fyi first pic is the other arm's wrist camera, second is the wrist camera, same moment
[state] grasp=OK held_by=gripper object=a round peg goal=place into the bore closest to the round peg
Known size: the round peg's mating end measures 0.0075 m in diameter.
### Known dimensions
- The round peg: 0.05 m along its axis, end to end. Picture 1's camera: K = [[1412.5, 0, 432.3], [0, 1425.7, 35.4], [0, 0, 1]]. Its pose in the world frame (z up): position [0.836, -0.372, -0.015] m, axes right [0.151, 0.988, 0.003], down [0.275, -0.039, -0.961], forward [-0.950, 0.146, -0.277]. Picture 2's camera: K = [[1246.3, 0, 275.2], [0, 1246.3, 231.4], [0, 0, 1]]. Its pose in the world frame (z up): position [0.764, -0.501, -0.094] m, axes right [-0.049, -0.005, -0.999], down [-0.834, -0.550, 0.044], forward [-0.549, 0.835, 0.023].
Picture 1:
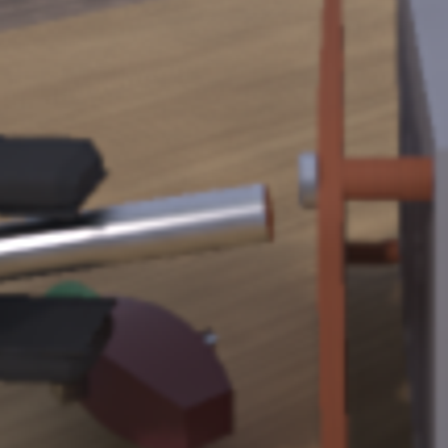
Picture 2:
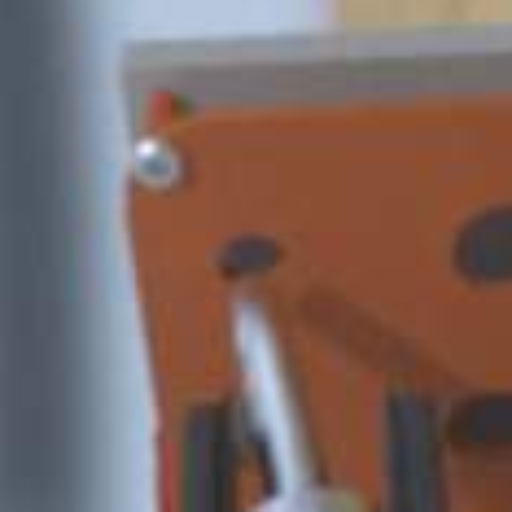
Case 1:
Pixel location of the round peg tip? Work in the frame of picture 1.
x=268, y=212

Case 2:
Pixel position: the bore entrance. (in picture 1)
x=320, y=208

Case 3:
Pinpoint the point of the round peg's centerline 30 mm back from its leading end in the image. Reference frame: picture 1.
x=38, y=246

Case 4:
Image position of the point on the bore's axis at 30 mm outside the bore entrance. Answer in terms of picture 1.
x=84, y=213

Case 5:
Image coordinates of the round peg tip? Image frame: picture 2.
x=255, y=294

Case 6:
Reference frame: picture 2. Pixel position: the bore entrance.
x=252, y=262

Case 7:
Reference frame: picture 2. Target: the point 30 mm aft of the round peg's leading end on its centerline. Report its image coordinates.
x=293, y=471

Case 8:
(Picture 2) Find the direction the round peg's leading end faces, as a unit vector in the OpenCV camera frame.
[-0.16, -0.63, 0.76]

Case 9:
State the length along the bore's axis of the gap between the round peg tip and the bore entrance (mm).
7 mm

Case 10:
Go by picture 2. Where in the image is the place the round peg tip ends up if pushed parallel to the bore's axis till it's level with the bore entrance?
x=255, y=262

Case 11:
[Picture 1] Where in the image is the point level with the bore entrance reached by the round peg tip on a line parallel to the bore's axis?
x=321, y=211

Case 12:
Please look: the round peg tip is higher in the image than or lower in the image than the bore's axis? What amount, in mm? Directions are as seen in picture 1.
0 mm

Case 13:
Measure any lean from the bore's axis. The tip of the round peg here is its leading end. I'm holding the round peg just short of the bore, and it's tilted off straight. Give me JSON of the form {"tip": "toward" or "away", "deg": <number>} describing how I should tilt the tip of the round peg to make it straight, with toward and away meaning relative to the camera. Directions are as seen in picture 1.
{"tip": "away", "deg": 5.0}

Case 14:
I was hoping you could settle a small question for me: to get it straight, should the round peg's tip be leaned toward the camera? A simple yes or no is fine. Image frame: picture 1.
No
